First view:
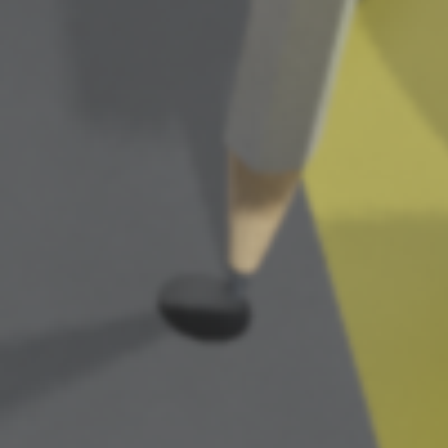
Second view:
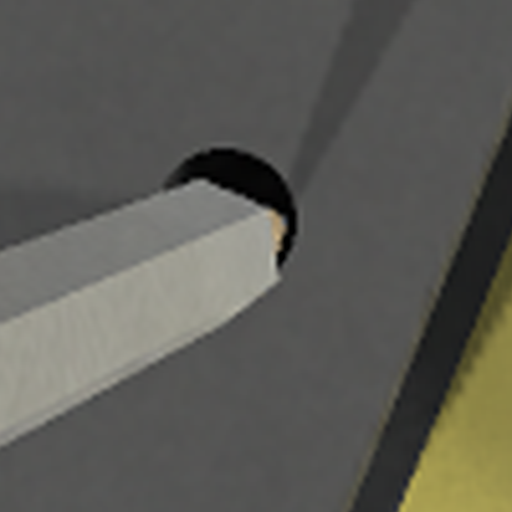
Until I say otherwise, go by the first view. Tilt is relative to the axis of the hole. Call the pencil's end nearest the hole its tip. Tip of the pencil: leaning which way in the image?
Right
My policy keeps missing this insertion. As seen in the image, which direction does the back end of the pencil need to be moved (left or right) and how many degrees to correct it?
Right, 4 degrees
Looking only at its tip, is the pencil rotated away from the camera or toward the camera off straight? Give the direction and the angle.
Away from the camera, 4°
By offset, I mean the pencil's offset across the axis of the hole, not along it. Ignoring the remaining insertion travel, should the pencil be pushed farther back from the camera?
No.
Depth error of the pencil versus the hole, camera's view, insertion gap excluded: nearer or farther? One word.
farther
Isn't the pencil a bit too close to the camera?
No
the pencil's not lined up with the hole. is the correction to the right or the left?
to the left
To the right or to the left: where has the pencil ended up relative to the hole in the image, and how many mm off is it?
To the right, 2.0 mm
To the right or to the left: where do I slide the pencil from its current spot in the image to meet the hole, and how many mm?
To the left, 2.0 mm
